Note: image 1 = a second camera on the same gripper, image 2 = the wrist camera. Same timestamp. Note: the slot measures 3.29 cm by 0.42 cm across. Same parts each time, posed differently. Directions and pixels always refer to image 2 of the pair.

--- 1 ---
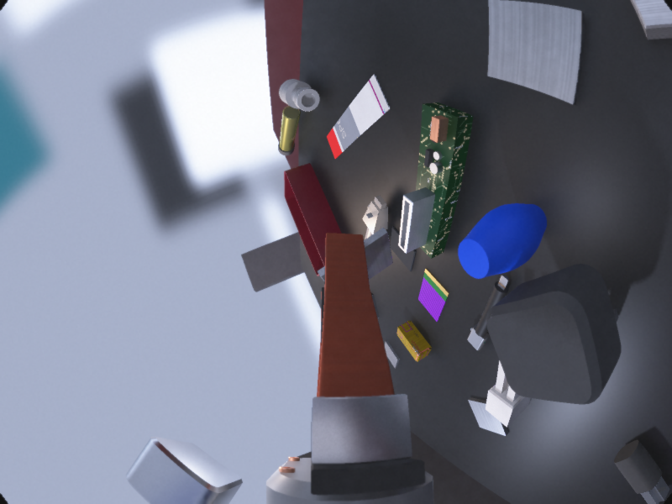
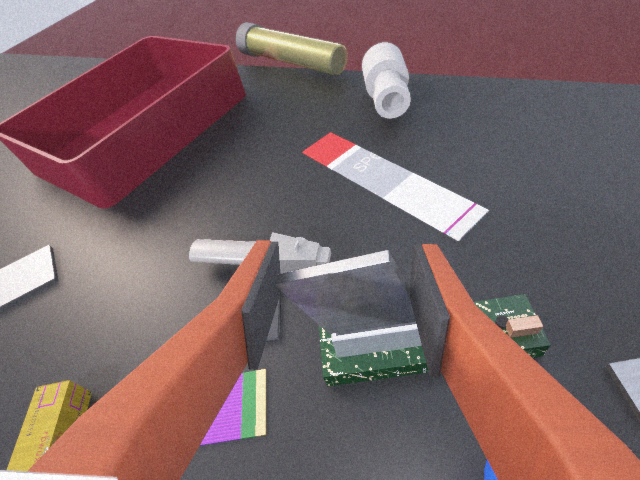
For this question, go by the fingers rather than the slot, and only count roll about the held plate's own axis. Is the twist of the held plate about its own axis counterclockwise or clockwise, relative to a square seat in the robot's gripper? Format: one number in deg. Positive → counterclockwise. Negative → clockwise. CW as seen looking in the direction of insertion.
1
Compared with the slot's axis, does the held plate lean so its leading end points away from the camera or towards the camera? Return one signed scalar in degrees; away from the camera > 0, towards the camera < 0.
2
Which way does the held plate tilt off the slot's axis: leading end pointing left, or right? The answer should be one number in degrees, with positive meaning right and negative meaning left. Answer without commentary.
15
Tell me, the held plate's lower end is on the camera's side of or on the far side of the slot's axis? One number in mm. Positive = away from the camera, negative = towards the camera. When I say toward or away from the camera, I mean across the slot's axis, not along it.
-7.0
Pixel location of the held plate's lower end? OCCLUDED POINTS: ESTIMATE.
[373, 323]
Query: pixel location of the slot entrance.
[379, 324]
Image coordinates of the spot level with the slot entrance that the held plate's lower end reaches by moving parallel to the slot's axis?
[376, 342]
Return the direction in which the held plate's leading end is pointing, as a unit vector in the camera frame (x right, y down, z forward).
[0.42, 0.54, 0.73]

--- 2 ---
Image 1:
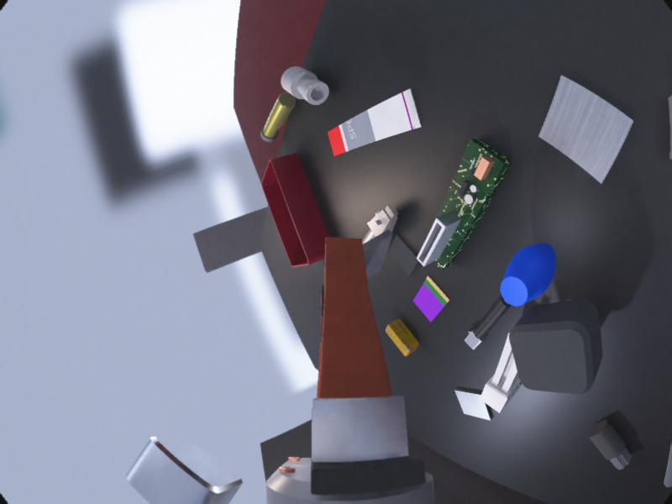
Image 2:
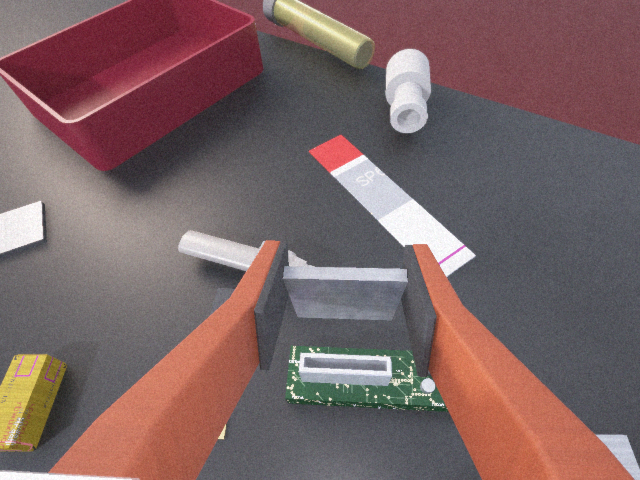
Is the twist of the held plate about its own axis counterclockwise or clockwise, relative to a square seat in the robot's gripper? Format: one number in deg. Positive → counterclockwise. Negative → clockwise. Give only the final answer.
0
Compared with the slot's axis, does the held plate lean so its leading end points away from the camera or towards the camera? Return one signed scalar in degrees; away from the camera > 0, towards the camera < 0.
7
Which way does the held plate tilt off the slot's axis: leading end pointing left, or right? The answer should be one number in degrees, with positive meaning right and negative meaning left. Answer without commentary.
0
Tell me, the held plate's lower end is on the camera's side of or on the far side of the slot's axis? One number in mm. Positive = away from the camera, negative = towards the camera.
8.8
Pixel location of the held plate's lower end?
[344, 314]
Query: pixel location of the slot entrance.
[345, 364]
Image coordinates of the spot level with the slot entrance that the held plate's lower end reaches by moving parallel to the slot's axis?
[344, 342]
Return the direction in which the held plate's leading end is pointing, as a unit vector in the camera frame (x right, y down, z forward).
[0.05, 0.44, 0.89]
